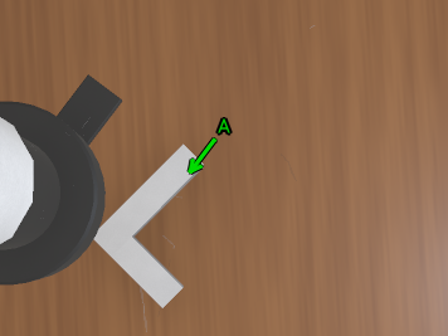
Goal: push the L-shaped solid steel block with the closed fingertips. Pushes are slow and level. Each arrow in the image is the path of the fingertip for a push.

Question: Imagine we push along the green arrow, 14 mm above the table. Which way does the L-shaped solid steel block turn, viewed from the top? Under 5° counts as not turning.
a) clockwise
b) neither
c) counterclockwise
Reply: b
